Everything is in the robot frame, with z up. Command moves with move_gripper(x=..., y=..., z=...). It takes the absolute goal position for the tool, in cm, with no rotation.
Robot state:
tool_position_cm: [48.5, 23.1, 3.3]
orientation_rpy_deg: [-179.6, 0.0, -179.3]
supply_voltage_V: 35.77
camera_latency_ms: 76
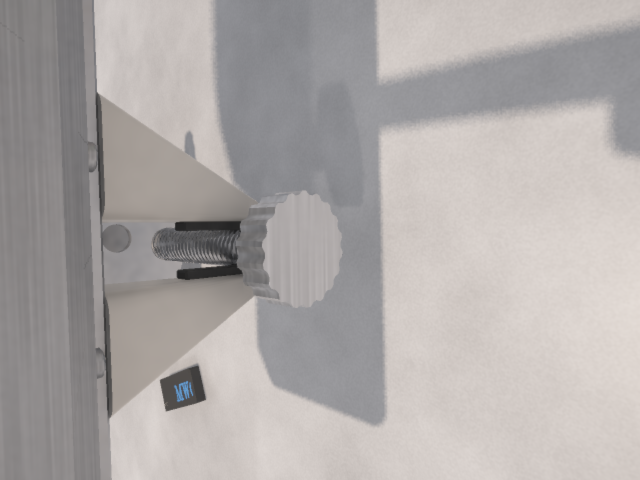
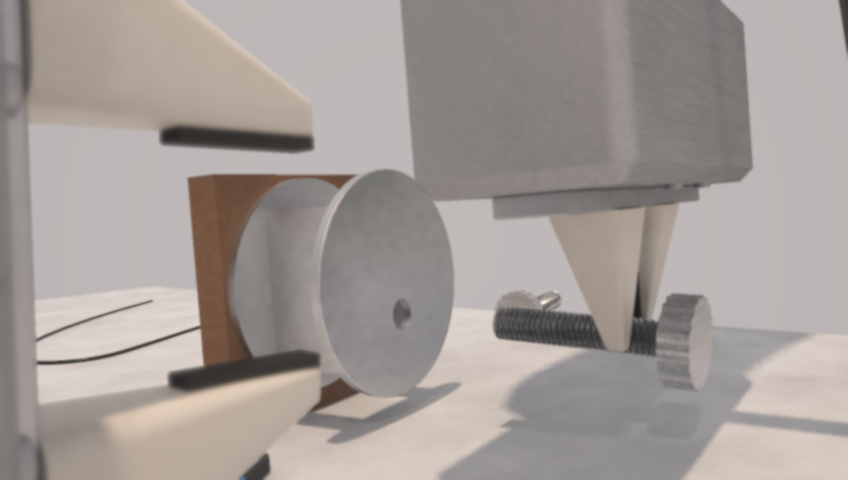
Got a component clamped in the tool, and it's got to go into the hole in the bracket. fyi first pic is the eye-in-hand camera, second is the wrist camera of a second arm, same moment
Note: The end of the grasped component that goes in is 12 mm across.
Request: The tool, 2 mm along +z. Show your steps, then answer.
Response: Now at [48.5, 23.1, 3.3]
Move by [0.0, 0.0, 0.2]
x: 48.5 + 0.0 = 48.5
y: 23.1 + 0.0 = 23.1
z: 3.3 + 0.2 = 3.5
So: move_gripper(x=48.5, y=23.1, z=3.5)

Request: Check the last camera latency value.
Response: 76 ms
